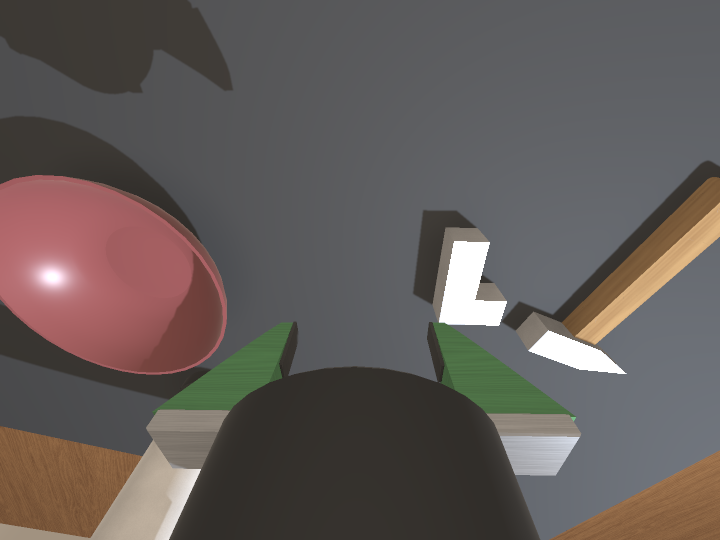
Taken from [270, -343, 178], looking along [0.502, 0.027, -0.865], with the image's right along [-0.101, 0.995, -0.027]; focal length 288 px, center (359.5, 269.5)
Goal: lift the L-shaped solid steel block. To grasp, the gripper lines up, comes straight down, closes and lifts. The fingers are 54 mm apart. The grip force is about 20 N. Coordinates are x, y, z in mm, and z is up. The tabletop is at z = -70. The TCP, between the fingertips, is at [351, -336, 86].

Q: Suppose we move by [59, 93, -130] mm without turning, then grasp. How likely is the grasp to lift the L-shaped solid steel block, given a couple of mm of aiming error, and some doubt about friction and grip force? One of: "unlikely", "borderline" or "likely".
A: likely

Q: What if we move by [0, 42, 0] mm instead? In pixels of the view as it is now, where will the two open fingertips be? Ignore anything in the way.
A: [396, 339] and [526, 339]

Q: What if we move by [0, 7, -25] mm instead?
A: [322, 297] and [432, 296]

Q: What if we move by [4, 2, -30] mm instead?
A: [314, 297] and [419, 297]

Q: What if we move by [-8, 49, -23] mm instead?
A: [411, 294] and [526, 294]

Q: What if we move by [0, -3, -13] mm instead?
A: [298, 309] and [416, 309]

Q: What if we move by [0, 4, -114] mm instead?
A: [334, 228] and [405, 227]

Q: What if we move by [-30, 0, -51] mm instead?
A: [318, 220] and [422, 219]
